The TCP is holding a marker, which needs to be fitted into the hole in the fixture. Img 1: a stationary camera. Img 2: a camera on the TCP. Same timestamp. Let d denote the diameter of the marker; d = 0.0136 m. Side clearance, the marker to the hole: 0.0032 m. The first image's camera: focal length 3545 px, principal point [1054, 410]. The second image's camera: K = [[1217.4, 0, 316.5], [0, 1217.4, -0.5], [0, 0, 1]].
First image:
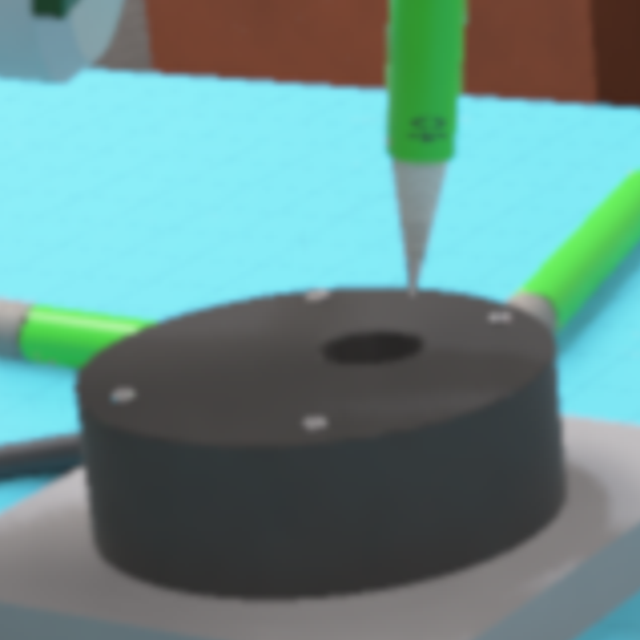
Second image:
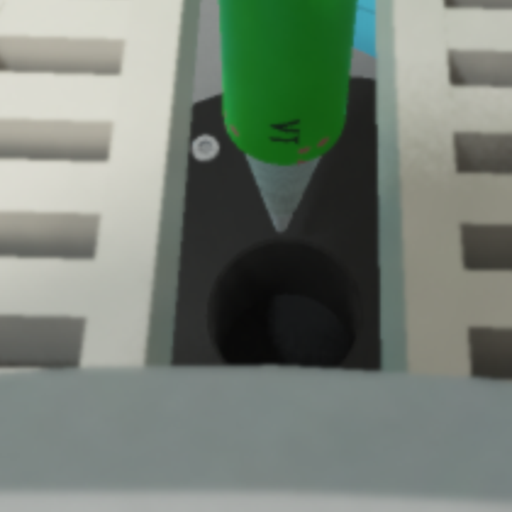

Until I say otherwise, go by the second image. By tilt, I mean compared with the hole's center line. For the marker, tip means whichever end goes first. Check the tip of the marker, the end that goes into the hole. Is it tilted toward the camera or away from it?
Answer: Toward the camera
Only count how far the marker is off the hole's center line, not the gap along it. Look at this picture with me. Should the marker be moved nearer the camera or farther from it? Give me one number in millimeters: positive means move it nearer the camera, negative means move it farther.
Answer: +8.5 mm
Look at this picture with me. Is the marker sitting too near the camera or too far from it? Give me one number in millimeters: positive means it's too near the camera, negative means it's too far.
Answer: -8.5 mm
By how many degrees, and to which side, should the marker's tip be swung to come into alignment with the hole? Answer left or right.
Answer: 2 degrees, right
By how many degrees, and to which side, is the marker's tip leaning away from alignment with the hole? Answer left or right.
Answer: 2 degrees, left
